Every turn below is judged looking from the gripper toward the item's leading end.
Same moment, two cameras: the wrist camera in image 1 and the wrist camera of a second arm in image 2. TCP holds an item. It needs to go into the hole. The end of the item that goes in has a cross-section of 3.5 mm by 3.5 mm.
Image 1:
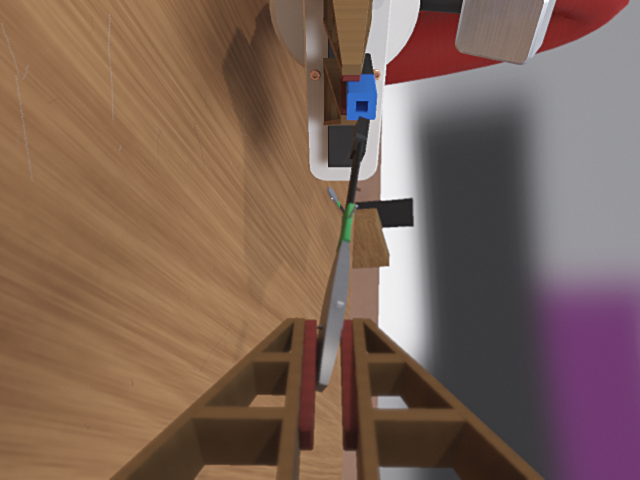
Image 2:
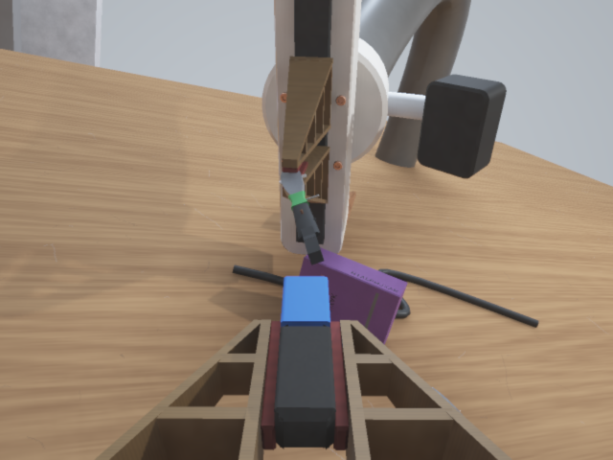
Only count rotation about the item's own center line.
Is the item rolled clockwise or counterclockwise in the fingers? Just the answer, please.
Clockwise
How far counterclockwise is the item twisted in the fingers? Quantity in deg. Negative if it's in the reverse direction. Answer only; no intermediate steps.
-16
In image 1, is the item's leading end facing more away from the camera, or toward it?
Away
